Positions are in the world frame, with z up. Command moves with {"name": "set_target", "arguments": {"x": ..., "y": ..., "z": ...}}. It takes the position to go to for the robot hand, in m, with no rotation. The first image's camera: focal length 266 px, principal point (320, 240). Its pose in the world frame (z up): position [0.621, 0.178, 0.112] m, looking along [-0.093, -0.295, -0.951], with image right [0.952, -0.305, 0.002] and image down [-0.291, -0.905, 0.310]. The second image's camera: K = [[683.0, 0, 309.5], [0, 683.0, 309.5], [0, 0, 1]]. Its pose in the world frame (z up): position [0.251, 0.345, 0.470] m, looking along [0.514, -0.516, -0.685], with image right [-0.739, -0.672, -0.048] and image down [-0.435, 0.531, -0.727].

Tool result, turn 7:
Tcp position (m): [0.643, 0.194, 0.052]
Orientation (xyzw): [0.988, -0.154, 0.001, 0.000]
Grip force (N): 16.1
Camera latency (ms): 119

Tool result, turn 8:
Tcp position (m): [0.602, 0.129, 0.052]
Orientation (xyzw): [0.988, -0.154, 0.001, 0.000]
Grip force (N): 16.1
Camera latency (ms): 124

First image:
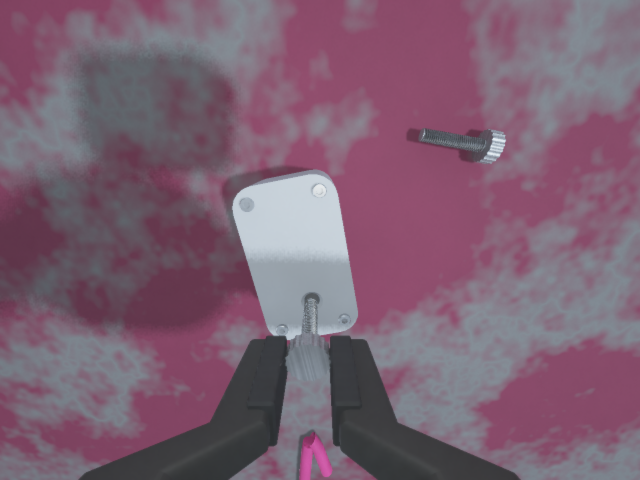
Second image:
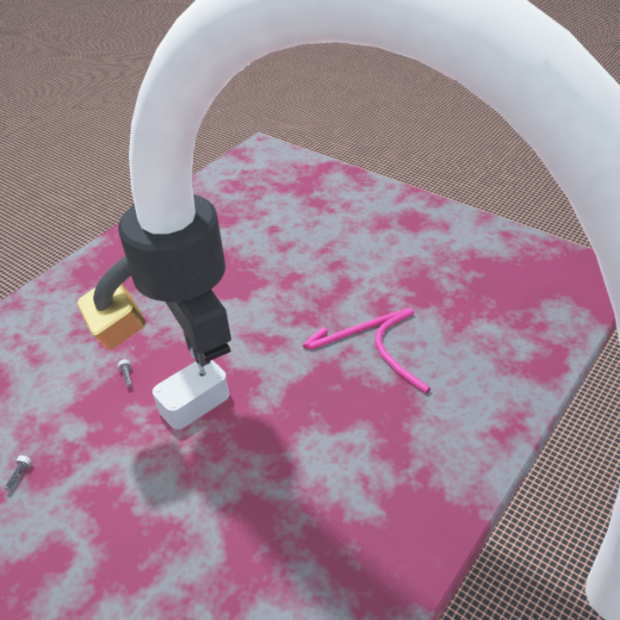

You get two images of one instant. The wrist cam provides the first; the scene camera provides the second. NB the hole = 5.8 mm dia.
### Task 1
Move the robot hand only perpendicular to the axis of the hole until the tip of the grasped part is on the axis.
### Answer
{"name": "set_target", "arguments": {"x": 0.602, "y": 0.129, "z": 0.052}}

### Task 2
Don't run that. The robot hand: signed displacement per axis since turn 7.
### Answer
[-0.041, -0.065, 0.000]

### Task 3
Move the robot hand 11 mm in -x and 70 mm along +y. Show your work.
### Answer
Now at [0.602, 0.129, 0.052]
Move by [-0.011, 0.070, 0.000]
x: 0.602 - 0.011 = 0.591
y: 0.129 + 0.070 = 0.199
z: 0.052 + 0.000 = 0.052
=> {"name": "set_target", "arguments": {"x": 0.591, "y": 0.199, "z": 0.052}}
